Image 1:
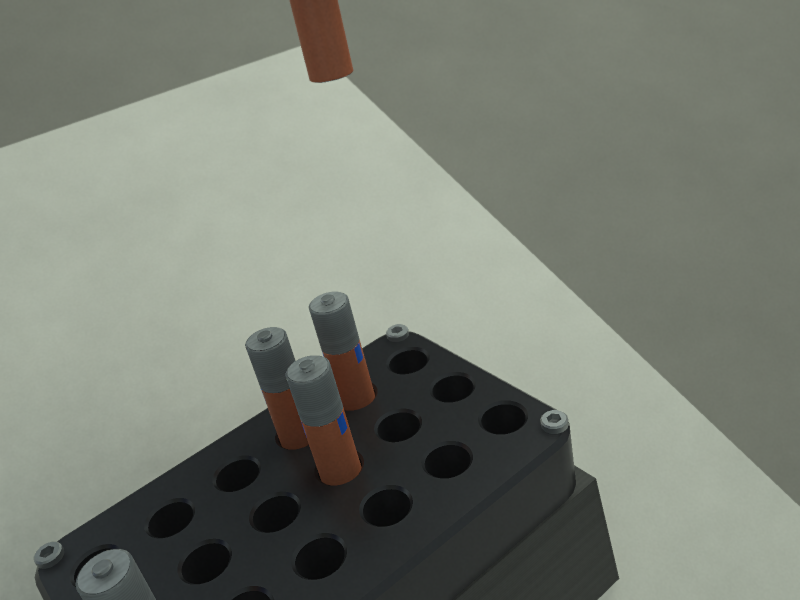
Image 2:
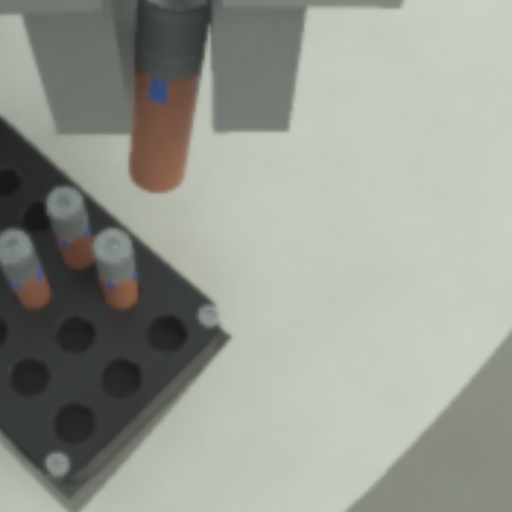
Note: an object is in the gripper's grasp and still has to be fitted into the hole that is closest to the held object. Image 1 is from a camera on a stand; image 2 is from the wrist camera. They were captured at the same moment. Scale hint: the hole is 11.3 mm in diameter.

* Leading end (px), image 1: [331, 76]
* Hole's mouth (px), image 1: [407, 360]
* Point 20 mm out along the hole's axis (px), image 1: [394, 302]
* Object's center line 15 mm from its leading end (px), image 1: [316, 10]
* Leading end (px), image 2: [156, 170]
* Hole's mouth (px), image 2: [166, 331]
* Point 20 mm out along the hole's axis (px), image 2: [165, 307]
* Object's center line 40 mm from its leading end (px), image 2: [174, 9]
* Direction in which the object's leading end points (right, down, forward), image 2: [-0.12, 0.61, 0.79]
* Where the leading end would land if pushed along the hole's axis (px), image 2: [163, 326]
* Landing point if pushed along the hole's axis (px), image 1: [401, 362]
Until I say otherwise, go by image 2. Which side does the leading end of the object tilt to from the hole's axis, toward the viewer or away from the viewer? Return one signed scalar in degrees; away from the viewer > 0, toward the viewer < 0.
-1
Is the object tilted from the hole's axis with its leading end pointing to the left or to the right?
Left
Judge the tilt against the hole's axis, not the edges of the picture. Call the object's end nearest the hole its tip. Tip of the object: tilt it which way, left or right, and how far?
5° to the right
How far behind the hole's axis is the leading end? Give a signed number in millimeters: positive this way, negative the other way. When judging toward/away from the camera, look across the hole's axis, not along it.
1.8
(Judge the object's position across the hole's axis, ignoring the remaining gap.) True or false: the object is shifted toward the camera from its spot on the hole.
False
